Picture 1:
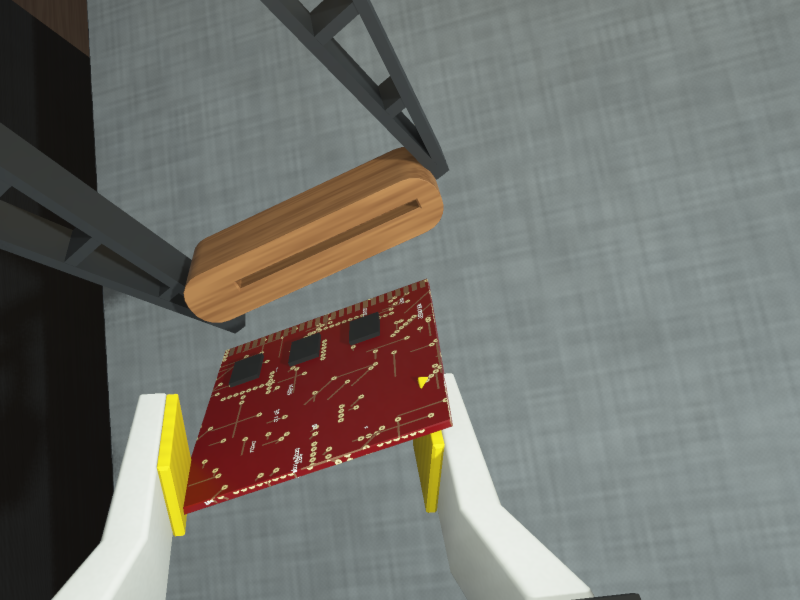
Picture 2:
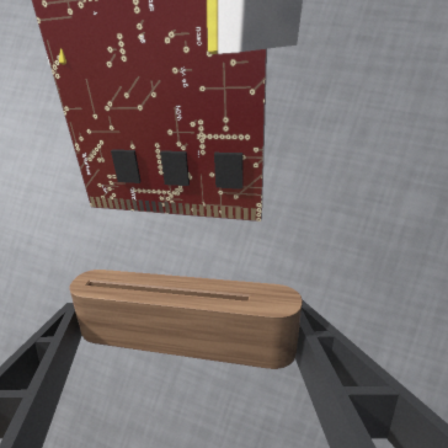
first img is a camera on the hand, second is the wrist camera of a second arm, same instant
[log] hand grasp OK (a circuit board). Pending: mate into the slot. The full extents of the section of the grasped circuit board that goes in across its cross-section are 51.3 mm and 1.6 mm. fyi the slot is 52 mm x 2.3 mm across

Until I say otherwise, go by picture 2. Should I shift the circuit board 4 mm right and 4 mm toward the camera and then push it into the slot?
Not yet. That move goes the wrong way. Swing the circuit board's rear end 3 degrees right and 7 degrees away from the camera, pivoting on its leading end. Twist it 4 degrees counterclockwise, as seen from its rear end. Shift the circuit board 4 mm left and 4 mm toward the camera. Then push it straight in.
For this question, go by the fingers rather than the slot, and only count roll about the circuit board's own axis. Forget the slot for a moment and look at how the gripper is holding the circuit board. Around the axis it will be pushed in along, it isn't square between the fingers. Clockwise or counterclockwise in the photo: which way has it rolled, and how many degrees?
counterclockwise, 21 degrees
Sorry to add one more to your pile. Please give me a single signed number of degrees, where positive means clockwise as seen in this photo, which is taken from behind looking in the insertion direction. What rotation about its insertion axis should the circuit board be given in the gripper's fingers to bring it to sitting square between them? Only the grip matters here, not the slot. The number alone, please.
21
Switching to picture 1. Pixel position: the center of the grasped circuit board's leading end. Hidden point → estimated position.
[325, 317]
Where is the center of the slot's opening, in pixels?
[326, 246]
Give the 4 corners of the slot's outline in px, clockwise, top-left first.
[235, 283], [416, 200], [419, 208], [240, 289]
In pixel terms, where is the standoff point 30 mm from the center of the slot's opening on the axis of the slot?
[328, 312]
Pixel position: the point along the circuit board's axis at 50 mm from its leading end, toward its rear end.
[312, 449]
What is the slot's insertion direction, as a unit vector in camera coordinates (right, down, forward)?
[-0.10, -0.56, 0.83]
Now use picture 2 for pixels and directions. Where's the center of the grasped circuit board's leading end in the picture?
[170, 212]
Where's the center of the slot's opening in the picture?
[163, 289]
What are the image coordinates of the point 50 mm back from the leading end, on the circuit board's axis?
[141, 6]
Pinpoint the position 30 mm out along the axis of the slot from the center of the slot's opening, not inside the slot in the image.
[153, 199]
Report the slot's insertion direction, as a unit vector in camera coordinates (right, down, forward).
[0.11, 0.81, 0.58]
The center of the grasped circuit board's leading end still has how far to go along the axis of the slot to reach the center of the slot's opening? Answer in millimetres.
24 mm
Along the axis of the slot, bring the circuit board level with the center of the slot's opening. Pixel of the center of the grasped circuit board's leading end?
[176, 282]
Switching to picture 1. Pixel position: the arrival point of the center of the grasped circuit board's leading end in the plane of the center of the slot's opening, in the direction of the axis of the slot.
[324, 264]
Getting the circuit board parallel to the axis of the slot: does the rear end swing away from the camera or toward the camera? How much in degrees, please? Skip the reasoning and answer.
Away, 7 degrees
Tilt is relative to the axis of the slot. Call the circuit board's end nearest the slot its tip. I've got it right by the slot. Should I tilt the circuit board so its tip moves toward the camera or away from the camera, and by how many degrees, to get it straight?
Tip toward the camera, 7°
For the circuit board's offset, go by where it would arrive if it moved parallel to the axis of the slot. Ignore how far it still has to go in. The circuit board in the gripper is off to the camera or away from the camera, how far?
Away from the camera, 6 mm.
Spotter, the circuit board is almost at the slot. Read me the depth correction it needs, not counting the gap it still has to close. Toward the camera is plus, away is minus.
+6 mm
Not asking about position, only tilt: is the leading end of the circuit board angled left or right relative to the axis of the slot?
Right
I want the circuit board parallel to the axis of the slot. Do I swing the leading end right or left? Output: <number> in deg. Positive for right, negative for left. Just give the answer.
-3
